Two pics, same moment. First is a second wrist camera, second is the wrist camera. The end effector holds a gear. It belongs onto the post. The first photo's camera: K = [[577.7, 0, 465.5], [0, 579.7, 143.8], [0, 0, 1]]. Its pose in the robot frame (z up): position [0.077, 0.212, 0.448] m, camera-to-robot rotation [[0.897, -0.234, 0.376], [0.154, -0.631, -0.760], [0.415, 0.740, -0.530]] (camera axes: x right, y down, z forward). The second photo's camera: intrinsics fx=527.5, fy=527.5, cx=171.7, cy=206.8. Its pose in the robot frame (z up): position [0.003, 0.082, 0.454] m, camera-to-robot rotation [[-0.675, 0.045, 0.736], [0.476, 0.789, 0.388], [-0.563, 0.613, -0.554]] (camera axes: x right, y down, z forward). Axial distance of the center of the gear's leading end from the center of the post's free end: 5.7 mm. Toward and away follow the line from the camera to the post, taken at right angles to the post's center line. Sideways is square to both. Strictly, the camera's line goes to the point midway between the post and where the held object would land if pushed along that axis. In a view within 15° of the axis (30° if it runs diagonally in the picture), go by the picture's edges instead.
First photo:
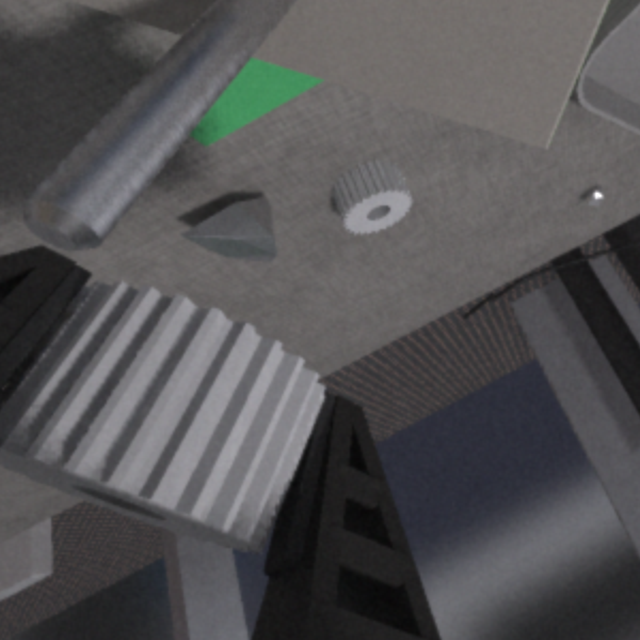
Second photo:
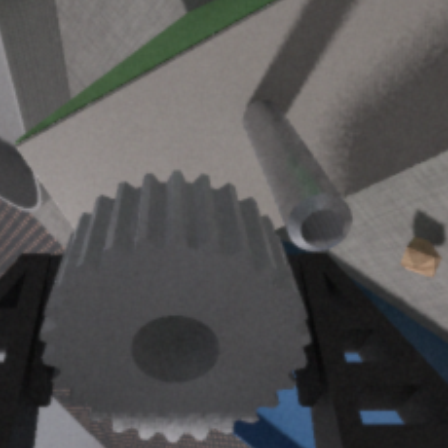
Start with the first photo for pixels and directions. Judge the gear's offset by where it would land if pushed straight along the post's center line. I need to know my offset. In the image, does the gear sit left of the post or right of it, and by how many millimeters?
Right of it, 25.8 mm
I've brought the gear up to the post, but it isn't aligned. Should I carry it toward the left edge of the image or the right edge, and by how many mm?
The left edge, 25.8 mm
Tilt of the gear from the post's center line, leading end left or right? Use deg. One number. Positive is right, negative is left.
0
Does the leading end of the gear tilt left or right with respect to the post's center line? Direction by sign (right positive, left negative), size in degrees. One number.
0
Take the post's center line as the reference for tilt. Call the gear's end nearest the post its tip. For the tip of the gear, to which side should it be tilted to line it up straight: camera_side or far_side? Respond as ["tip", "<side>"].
["tip", "camera_side"]
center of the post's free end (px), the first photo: (51, 235)
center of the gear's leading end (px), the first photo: (204, 352)
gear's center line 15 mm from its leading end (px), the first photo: (139, 465)
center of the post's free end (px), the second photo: (322, 228)
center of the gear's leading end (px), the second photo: (174, 270)
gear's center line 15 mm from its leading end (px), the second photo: (175, 330)
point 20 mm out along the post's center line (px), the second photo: (359, 296)
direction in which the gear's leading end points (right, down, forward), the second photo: [0.00, -0.46, 0.89]
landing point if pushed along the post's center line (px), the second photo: (174, 252)
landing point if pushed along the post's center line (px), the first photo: (225, 315)
